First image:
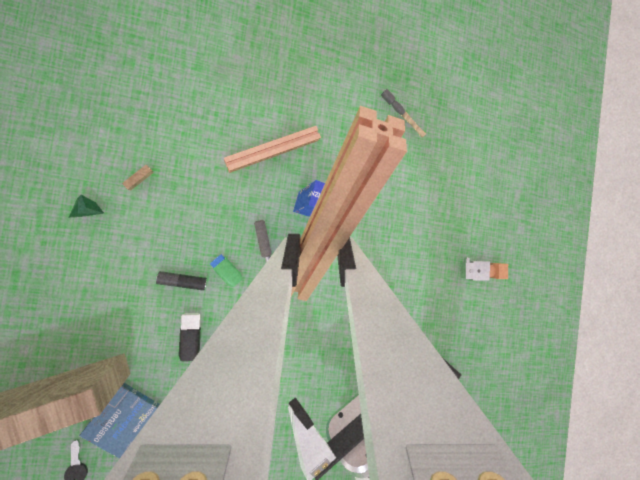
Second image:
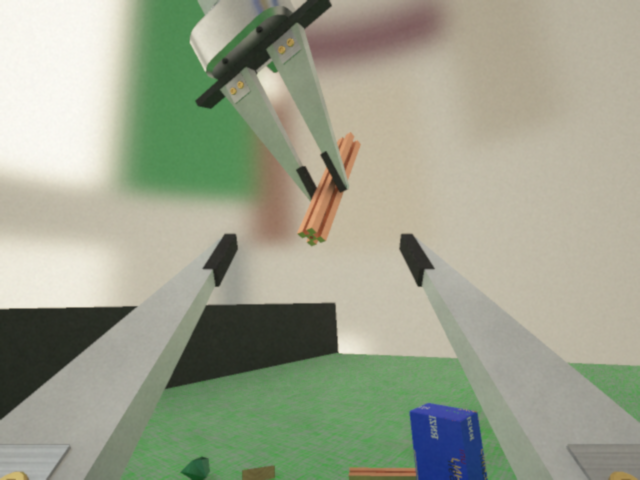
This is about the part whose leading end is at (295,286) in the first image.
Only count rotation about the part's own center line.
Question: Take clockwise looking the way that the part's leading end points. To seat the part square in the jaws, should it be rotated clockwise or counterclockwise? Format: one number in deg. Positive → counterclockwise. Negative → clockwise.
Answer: 6

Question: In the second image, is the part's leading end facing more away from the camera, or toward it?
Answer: toward

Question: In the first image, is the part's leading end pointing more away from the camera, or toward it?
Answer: away
